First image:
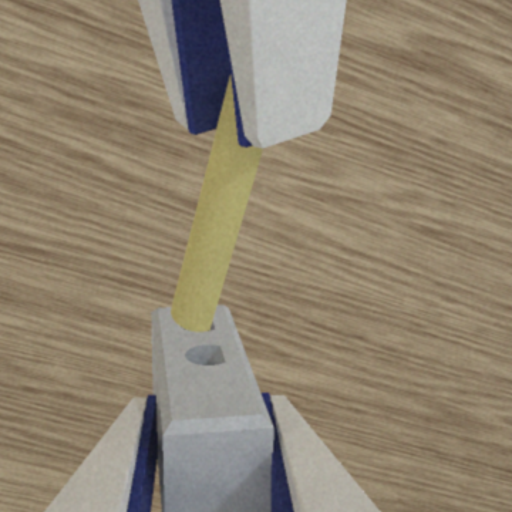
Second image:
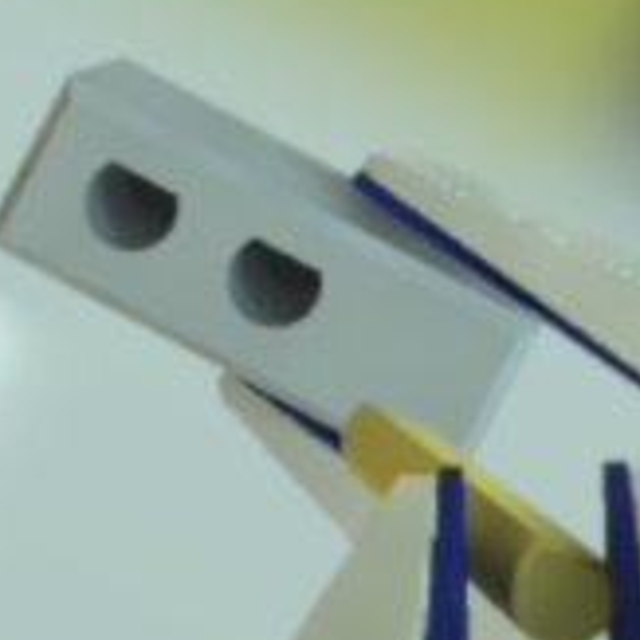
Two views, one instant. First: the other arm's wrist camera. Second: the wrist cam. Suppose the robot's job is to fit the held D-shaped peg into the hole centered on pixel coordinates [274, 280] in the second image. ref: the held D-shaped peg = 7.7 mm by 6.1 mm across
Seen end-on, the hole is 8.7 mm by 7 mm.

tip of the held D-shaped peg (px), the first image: (194, 317)
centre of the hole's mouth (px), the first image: (208, 354)
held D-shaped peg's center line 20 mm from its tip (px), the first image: (222, 213)
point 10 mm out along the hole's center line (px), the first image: (208, 304)
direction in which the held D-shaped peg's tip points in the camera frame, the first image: [-0.23, 0.84, 0.50]
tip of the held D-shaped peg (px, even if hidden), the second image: (384, 438)
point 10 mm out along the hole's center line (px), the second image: (256, 302)
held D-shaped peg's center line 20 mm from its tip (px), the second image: (460, 500)
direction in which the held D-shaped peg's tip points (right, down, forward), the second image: [-0.36, 0.03, 0.93]
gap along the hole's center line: 13.9 mm
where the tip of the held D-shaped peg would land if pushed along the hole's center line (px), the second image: (399, 397)
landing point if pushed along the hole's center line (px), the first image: (194, 396)
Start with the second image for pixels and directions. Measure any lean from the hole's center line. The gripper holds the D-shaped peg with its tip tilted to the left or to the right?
The tip is tilted to the left.
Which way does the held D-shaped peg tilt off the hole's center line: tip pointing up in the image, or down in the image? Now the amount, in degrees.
1.0° down
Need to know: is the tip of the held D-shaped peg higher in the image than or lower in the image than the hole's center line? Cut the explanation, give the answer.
lower
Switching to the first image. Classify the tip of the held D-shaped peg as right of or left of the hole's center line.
left
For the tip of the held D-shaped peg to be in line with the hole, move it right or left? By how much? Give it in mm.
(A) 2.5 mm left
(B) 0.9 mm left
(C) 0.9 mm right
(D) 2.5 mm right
D
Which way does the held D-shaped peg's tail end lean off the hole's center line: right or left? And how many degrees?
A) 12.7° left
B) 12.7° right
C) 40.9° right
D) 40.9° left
B
